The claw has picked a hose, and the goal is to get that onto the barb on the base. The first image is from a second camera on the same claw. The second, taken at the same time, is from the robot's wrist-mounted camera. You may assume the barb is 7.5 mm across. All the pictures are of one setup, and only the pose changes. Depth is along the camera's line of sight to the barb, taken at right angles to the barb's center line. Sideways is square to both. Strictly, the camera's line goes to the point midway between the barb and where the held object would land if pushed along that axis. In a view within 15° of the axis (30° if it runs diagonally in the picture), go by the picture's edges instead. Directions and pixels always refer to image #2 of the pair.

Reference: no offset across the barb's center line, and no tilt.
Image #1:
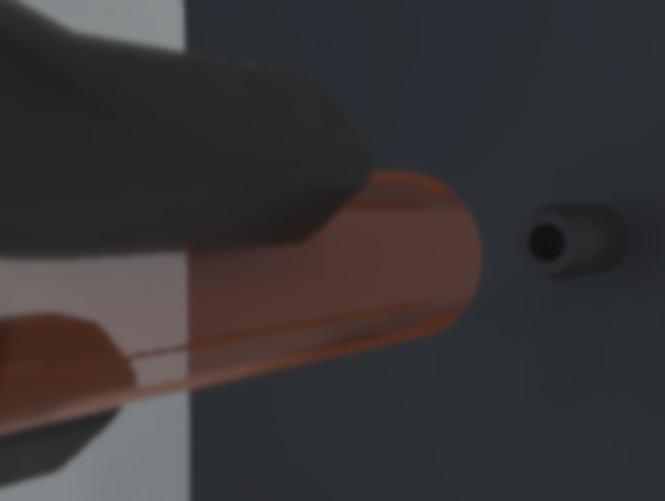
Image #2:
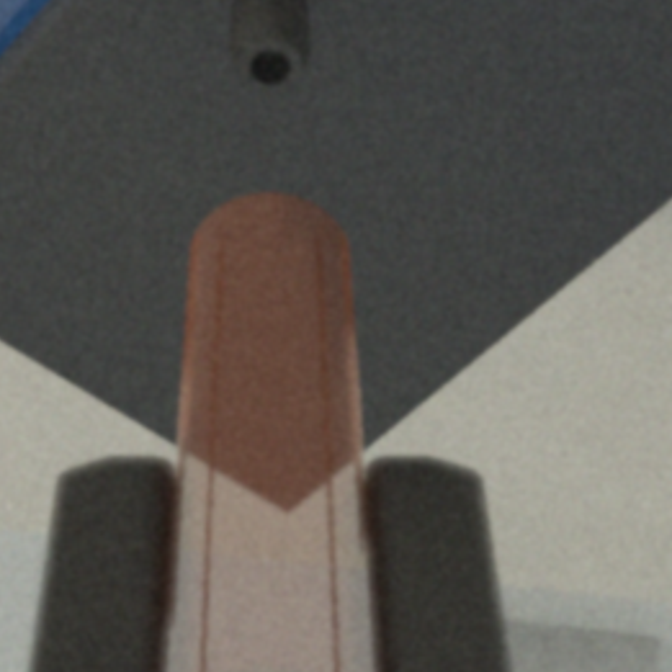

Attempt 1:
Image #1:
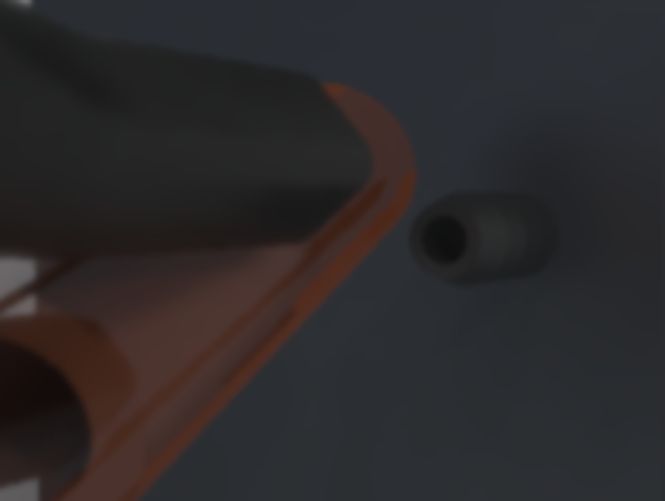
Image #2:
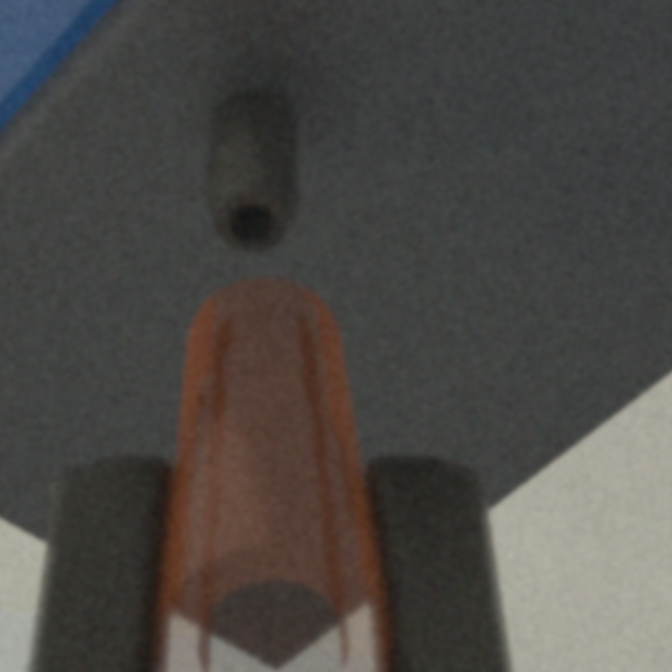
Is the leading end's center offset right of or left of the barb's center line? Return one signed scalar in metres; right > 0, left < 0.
0.0011

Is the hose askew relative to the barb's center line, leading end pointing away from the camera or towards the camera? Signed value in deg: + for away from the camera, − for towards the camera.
20

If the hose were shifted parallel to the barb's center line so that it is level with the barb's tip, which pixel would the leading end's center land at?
(264, 302)

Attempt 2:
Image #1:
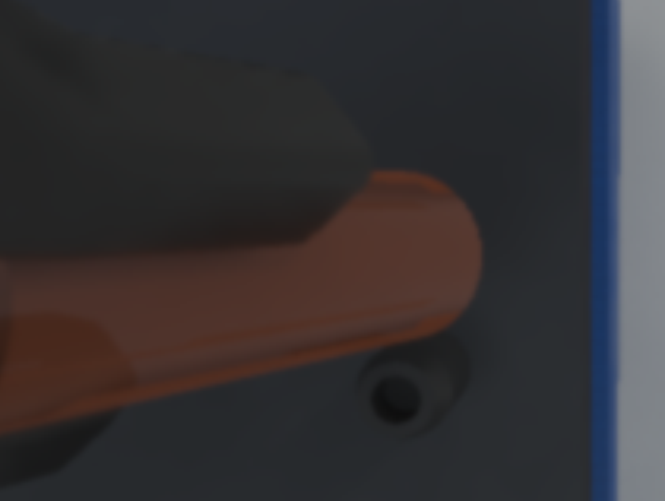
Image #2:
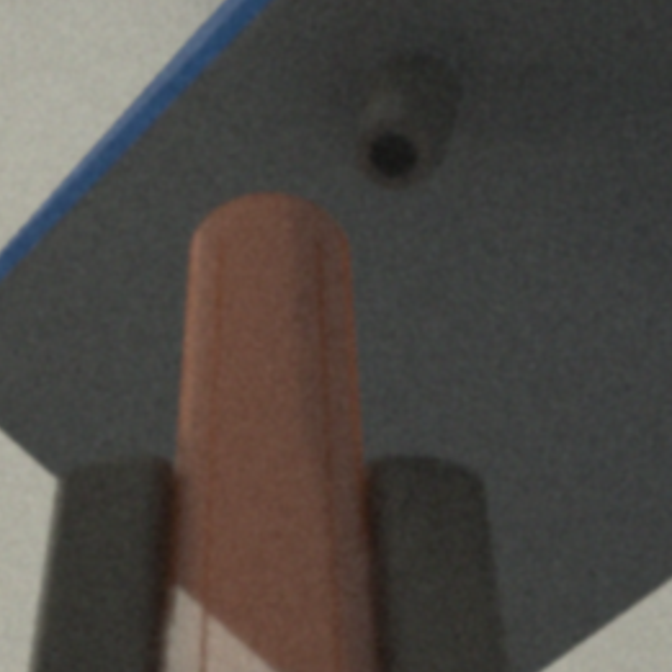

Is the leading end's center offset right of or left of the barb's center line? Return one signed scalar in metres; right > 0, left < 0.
-0.0056

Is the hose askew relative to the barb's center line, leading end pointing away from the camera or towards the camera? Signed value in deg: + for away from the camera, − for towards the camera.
-8

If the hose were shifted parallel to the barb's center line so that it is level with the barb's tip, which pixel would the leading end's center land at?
(279, 235)

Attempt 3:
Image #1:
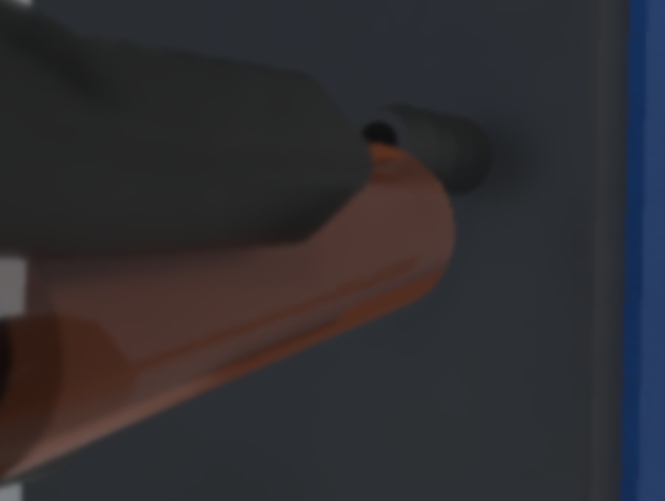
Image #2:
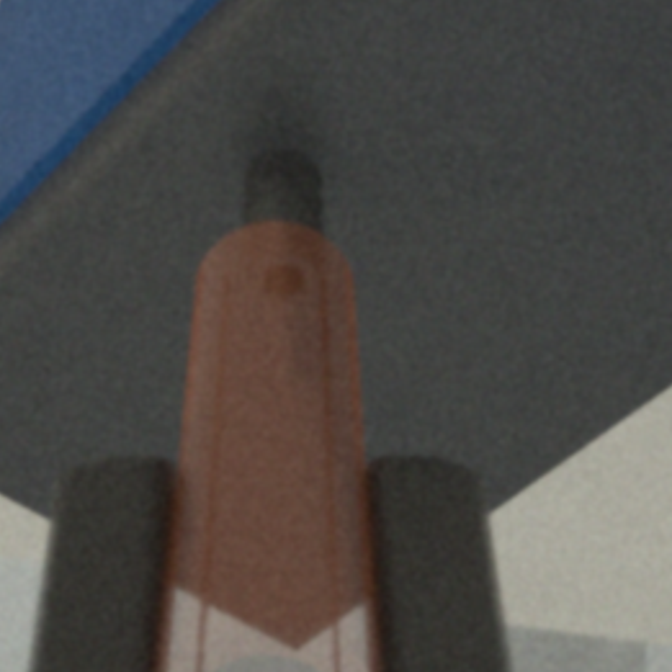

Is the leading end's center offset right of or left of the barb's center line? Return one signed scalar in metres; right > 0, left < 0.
-0.0007

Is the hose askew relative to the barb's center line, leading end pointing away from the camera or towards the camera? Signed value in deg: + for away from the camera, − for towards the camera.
10

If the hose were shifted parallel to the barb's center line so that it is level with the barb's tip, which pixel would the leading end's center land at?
(274, 189)
